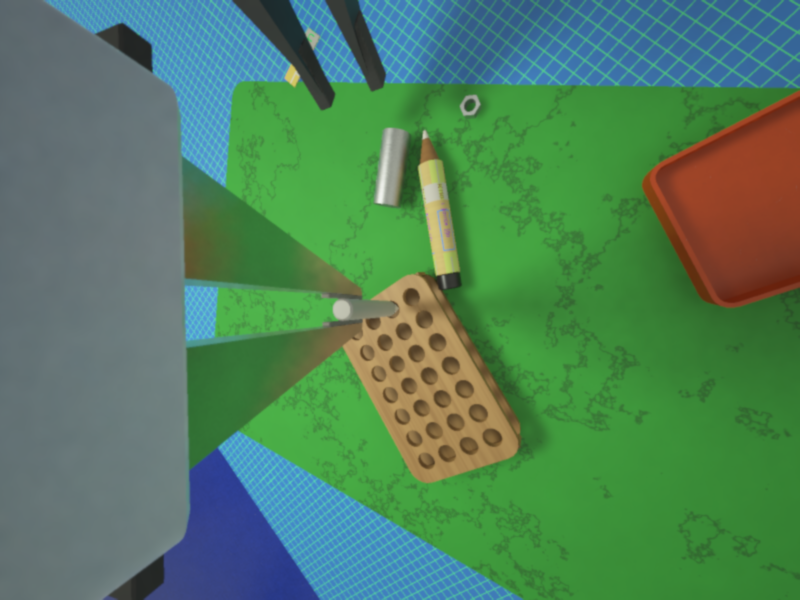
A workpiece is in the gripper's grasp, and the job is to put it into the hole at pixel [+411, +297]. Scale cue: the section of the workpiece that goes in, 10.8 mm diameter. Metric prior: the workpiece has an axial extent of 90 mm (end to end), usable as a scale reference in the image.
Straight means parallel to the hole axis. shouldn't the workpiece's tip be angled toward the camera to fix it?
yes
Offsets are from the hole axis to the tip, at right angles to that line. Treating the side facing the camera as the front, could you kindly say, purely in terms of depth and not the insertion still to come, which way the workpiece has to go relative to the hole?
Toward the front
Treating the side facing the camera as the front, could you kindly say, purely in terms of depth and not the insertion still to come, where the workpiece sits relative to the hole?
Behind it
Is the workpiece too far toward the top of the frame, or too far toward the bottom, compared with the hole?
Too far toward the bottom
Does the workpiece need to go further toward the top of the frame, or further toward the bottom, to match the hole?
Further toward the top
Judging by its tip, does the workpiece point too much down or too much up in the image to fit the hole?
down
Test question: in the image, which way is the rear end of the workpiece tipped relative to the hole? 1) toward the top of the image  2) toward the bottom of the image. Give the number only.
1
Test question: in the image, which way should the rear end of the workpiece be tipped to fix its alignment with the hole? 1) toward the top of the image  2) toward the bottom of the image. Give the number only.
2
